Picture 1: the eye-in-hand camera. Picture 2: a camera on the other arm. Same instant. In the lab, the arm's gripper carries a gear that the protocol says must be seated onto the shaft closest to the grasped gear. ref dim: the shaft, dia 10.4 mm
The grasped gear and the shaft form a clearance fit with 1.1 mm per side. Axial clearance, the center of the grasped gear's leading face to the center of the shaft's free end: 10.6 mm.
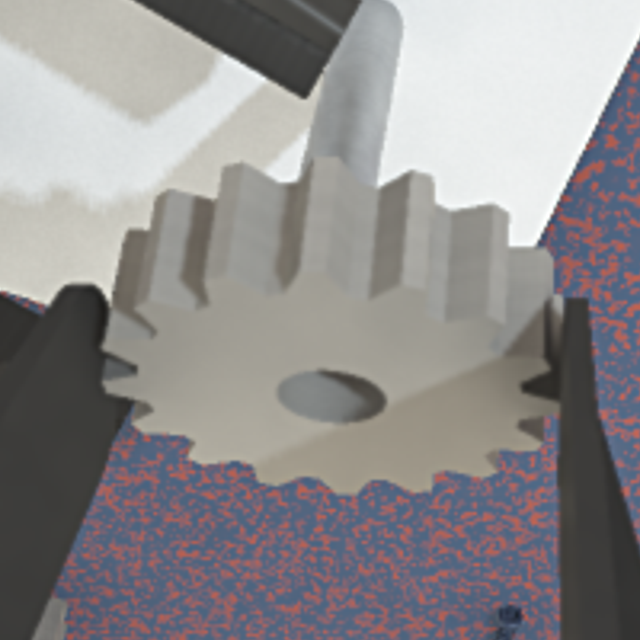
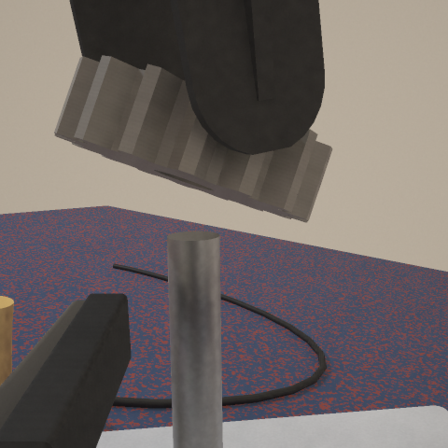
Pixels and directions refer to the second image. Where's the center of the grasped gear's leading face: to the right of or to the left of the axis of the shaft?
Left
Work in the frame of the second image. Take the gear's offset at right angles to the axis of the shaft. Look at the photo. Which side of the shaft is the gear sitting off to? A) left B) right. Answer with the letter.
A
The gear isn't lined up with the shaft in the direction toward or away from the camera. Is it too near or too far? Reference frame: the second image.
Too far
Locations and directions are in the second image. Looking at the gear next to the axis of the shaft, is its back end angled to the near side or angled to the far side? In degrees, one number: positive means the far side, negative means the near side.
8
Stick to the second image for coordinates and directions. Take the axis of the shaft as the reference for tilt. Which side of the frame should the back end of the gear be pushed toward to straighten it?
Left
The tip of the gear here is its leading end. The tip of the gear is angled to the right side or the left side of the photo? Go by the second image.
It is angled to the left side.
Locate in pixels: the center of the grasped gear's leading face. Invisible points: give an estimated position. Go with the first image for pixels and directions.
(343, 291)
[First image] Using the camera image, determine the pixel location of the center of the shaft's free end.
(324, 242)
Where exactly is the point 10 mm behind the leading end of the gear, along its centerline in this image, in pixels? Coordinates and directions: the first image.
(335, 364)
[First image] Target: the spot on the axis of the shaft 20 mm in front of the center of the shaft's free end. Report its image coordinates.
(303, 340)
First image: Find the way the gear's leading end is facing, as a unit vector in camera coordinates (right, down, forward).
[0.05, -0.86, 0.50]
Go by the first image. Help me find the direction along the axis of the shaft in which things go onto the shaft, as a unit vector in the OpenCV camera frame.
[0.04, -0.61, 0.79]
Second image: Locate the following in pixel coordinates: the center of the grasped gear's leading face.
(184, 180)
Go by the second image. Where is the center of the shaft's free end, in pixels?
(193, 235)
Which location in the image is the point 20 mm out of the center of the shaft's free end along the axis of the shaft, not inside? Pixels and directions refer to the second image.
(191, 133)
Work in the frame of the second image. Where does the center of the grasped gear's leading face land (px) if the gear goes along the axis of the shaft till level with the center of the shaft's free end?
(185, 233)
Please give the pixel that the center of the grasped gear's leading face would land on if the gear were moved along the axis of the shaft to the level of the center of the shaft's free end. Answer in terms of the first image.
(352, 242)
